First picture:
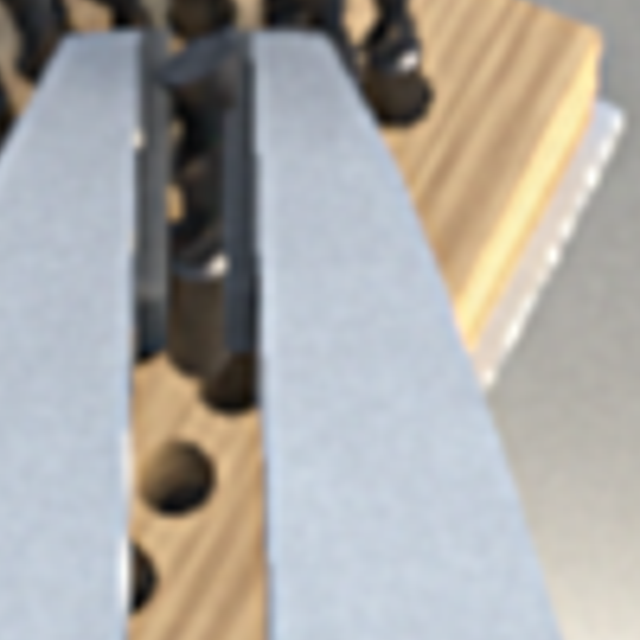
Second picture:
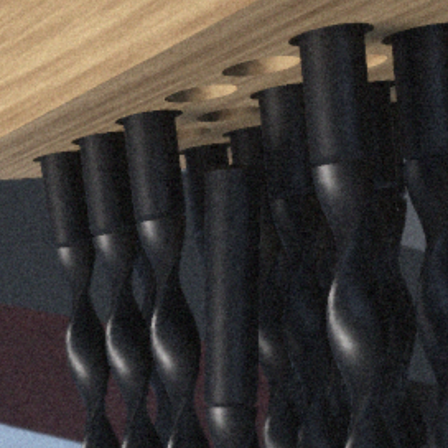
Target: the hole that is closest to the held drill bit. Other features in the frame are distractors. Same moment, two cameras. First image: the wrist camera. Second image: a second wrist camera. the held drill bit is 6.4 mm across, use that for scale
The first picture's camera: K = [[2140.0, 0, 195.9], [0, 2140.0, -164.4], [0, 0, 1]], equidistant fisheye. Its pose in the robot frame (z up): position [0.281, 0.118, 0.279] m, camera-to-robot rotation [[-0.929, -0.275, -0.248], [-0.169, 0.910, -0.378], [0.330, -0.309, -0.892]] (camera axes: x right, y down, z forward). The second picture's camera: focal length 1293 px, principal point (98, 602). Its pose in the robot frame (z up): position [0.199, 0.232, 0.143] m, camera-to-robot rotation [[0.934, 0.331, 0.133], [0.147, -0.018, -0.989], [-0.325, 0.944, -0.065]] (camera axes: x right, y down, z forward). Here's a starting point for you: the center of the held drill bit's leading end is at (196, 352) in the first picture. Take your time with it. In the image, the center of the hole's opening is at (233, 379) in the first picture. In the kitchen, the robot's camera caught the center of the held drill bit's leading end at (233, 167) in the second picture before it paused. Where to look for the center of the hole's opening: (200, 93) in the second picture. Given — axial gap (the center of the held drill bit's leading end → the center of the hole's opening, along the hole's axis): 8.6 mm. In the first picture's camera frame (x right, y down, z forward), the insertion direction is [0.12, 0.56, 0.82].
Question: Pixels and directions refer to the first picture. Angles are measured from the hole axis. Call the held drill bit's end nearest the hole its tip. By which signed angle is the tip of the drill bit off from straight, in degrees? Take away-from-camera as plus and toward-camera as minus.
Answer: +2°
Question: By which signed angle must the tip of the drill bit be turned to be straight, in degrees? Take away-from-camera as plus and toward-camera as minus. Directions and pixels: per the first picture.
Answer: -2°
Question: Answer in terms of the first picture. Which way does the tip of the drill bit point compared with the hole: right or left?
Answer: Left
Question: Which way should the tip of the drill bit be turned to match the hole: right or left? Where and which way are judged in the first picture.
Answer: Right
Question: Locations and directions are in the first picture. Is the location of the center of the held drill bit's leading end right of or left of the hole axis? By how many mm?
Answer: Left, 2.6 mm
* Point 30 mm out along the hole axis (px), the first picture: (198, 266)
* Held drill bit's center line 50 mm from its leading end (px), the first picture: (197, 127)
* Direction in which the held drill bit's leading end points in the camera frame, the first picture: [0.00, 0.56, 0.83]
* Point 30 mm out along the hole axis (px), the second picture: (230, 357)
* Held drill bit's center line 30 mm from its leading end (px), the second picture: (231, 428)
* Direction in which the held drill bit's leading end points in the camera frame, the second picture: [-0.01, -0.98, -0.18]
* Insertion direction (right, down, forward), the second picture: [-0.13, -0.97, -0.18]
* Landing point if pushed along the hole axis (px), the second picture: (224, 90)
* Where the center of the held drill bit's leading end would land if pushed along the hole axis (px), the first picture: (207, 381)
